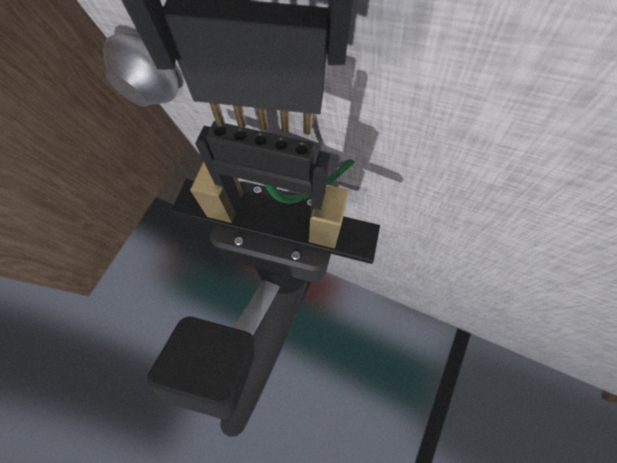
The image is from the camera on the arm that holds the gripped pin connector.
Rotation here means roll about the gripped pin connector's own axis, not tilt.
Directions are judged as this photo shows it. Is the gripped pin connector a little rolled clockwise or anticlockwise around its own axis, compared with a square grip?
clockwise

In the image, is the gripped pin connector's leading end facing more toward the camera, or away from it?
away

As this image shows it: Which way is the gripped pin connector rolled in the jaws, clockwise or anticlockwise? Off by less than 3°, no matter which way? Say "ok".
clockwise
